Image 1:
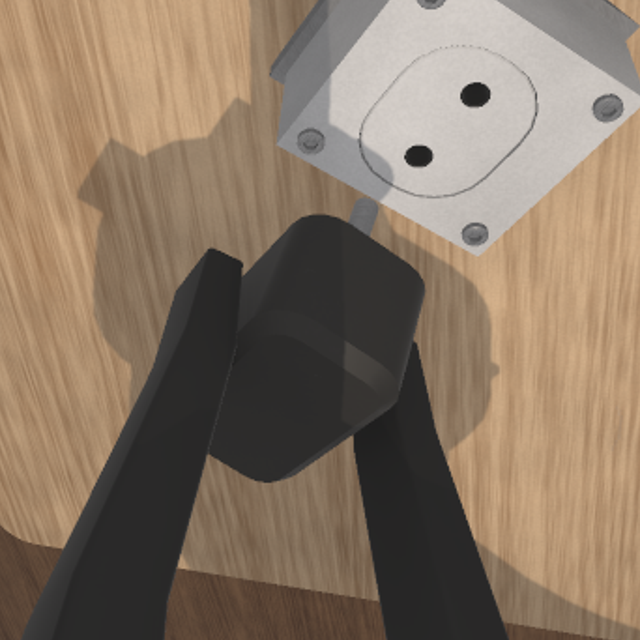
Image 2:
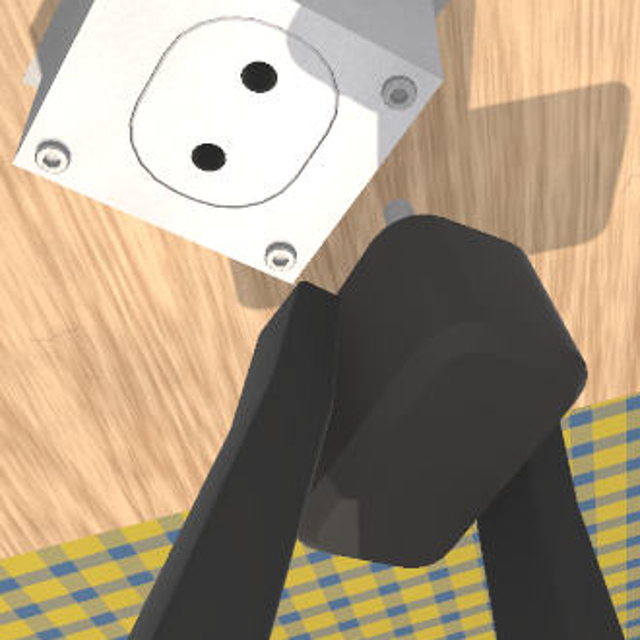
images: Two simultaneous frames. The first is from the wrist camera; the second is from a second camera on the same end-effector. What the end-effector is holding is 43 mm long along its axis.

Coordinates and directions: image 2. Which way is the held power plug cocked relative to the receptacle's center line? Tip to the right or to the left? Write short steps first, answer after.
Tip at [364, 257]
30 mm back along its center line: [416, 395]
If it were straight, that would be at [369, 404]
The difference has a component of 46.2 px to the right
At about 7.59 px/mm, that's 46.2 / 7.59 = 6.1 mm
Its tail end leans asin(6.1 / 30) = 12° that way, so its tip points to the left
Answer: Left
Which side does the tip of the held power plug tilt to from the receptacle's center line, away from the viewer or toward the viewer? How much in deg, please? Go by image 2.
Away, 2 degrees
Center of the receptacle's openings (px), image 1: [446, 126]
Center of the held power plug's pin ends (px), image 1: [338, 234]
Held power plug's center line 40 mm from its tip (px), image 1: [276, 400]
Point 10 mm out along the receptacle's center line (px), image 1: [448, 154]
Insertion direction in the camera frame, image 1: [0.08, -0.67, 0.74]
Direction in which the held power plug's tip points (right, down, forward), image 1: [0.28, -0.66, 0.70]
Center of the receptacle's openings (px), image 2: [233, 118]
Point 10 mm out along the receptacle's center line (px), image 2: [229, 151]
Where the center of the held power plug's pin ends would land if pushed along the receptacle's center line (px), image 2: [359, 119]
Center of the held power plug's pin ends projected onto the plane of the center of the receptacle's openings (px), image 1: [344, 119]
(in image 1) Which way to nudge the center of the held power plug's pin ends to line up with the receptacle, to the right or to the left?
Right
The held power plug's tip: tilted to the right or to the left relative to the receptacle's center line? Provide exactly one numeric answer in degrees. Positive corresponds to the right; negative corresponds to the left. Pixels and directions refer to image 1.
12
